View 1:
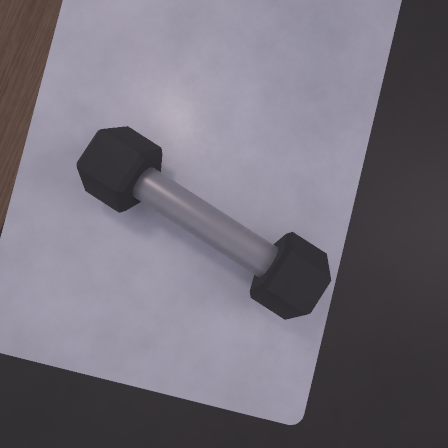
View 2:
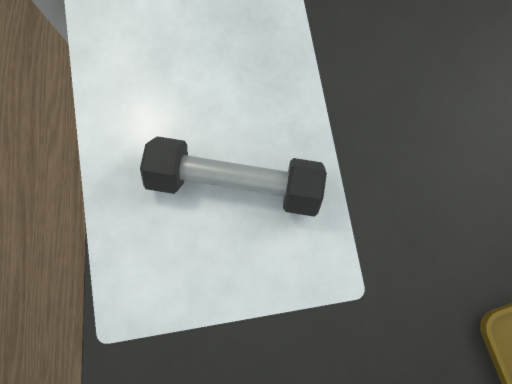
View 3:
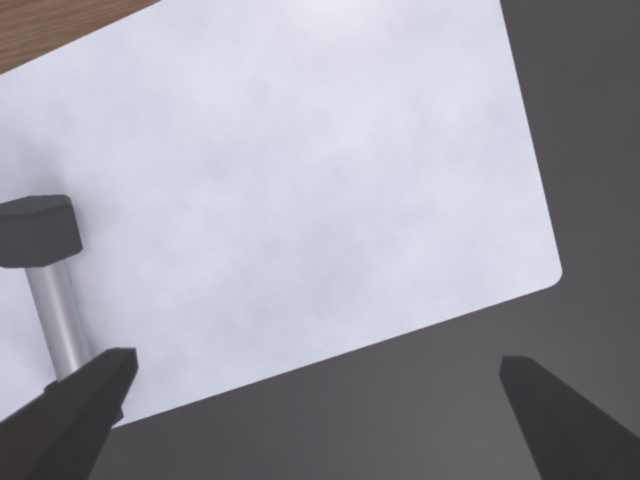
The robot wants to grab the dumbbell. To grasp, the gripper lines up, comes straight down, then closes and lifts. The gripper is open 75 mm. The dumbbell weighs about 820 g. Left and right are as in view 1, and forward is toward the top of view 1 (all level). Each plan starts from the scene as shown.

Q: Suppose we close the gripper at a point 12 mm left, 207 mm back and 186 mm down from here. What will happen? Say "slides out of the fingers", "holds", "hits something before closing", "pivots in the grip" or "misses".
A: slides out of the fingers

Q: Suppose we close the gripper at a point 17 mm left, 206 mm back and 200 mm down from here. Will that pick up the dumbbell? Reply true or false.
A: true

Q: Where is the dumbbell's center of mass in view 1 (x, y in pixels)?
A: (205, 222)

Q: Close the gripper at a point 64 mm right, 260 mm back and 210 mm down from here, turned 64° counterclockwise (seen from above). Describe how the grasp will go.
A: A finger hits the dumbbell on the way in.

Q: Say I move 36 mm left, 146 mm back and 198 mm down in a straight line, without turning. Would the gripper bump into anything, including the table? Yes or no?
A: Yes

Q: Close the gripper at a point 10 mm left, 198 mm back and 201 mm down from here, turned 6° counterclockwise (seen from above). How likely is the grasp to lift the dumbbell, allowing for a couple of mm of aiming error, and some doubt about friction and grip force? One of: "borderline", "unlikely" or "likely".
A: likely

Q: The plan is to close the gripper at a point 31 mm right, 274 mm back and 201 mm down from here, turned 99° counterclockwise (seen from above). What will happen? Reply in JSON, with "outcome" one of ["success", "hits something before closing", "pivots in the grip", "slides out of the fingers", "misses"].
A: {"outcome": "misses"}

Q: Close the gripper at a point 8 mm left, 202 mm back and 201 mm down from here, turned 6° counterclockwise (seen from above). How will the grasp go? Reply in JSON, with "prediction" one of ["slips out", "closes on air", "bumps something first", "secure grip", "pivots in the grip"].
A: {"prediction": "secure grip"}

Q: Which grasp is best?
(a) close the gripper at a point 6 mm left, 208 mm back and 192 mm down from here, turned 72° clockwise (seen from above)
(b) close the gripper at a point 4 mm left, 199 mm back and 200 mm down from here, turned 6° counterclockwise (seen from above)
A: (b)
